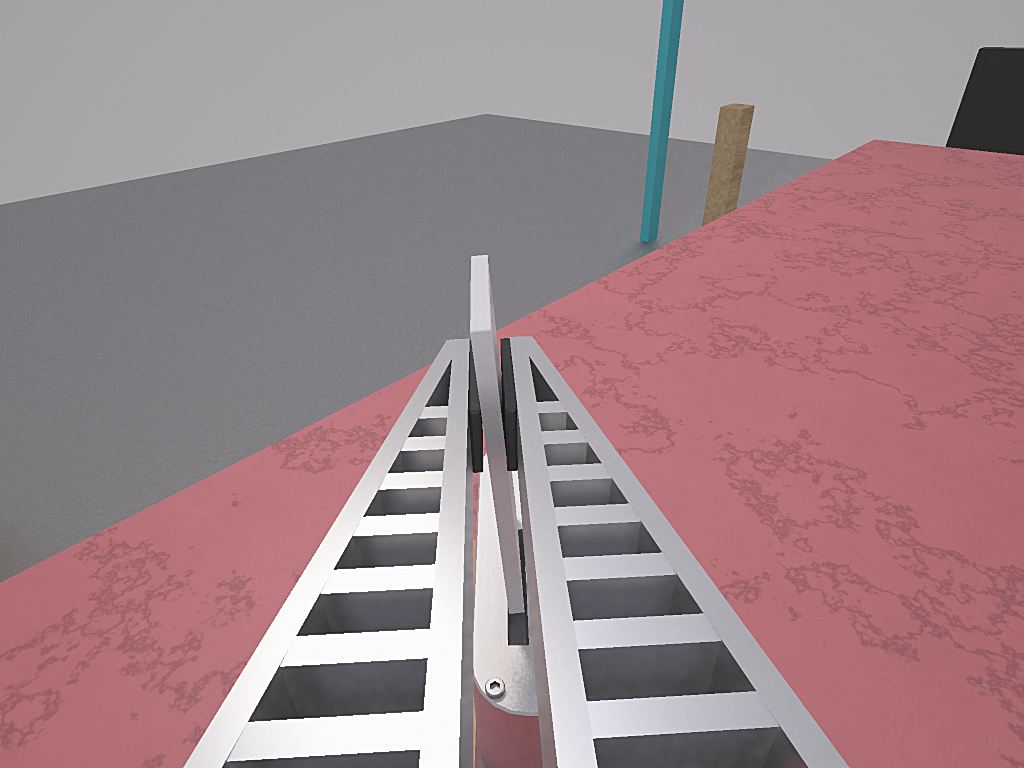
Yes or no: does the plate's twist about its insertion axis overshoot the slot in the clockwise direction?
No
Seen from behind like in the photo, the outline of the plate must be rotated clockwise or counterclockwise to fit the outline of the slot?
clockwise
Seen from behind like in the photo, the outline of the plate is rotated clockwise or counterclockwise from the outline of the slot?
counterclockwise
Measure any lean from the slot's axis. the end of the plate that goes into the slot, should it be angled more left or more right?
left
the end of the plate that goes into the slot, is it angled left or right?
right
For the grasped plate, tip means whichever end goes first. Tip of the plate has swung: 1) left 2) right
2
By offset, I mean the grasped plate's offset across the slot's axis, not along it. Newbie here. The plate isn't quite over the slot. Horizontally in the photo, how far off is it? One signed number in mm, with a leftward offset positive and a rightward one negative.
+1 mm
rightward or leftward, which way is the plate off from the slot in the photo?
leftward
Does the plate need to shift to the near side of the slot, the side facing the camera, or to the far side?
near
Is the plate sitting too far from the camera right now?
Yes
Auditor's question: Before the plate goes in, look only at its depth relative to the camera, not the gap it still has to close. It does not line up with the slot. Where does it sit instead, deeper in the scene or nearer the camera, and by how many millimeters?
Deeper in the scene, 6 mm
